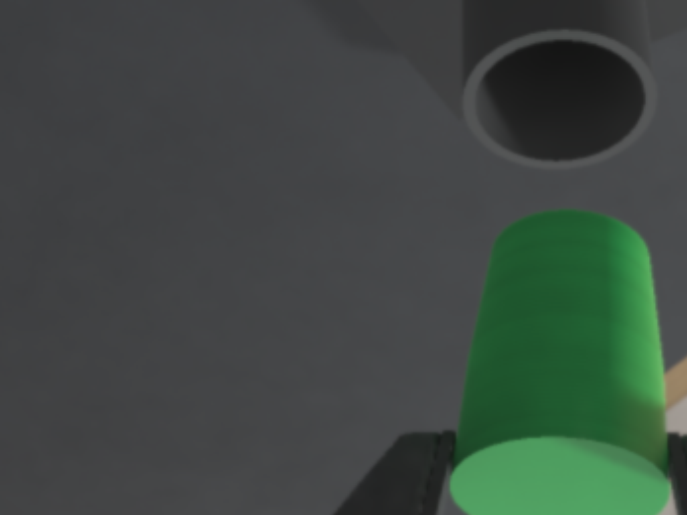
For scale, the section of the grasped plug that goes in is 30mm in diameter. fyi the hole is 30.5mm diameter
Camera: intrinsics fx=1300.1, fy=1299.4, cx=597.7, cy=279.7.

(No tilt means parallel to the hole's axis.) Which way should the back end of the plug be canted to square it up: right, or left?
It should be canted right.
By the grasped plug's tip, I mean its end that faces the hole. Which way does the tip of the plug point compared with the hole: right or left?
Right
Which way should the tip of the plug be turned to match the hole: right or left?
Left
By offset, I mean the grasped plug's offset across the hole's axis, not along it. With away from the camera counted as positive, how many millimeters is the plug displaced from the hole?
2 mm
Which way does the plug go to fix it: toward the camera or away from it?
Toward the camera, 2 mm.
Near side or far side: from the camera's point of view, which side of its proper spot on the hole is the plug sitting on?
Far side
